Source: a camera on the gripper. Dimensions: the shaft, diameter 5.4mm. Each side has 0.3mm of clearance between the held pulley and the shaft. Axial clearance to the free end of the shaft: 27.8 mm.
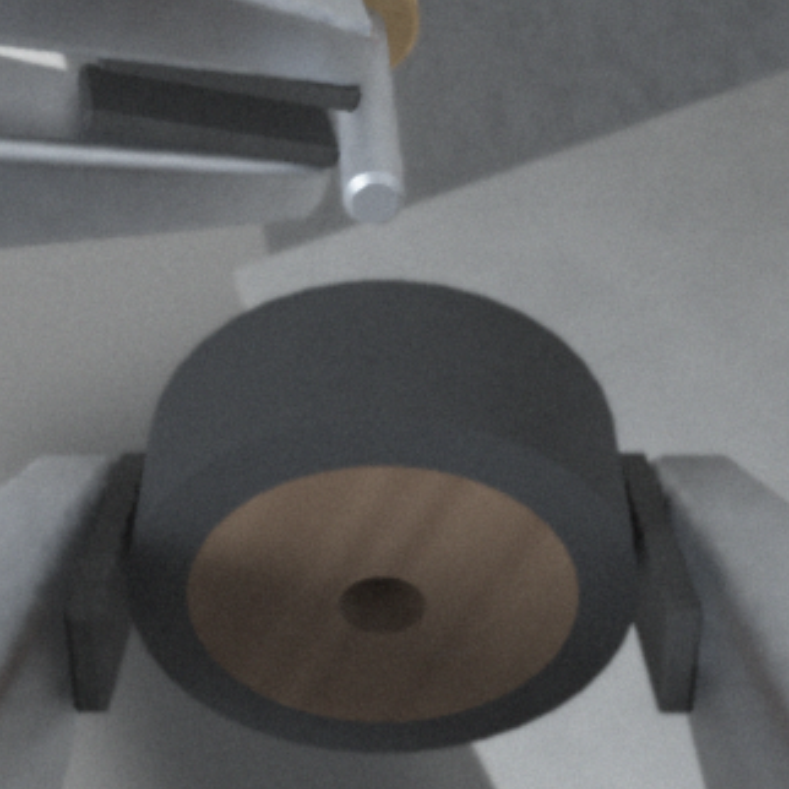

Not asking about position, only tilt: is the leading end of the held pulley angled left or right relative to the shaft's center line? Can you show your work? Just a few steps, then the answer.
Leading end at (382, 458)
10 mm back along its center line: (382, 558)
If it were straight, that would be at (390, 557)
The difference has a component of 8.2 px left
At about 14.34 px/mm, that's 8.2 / 14.34 = 0.6 mm
Its rear end leans asin(0.6 / 10) = 3° that way, so its leading end points right
=> right
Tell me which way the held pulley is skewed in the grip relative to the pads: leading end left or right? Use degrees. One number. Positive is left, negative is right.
0
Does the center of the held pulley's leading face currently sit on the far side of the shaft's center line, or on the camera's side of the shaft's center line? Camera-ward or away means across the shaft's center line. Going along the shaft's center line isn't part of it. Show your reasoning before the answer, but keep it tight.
Leading end at (382, 458), shaft at (375, 203)
Gap along the axis ≈ 27.8 mm
Pushed straight on, it lands at (363, 239)
Its miss has a component of 34.9 px away from the camera
Scale that way ≈ 9.65 px/mm
Offset = 34.9 / 9.65 = 3.6 mm
=> far side
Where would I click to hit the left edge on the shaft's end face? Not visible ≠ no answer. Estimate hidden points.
(351, 205)
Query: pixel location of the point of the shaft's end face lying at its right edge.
(398, 201)
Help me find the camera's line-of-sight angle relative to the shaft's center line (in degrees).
34
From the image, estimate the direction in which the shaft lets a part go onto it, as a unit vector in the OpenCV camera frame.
[-0.05, -0.71, 0.70]
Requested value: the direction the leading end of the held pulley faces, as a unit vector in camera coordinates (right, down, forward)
[0.01, -0.71, 0.70]
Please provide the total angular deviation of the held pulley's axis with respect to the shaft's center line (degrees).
3
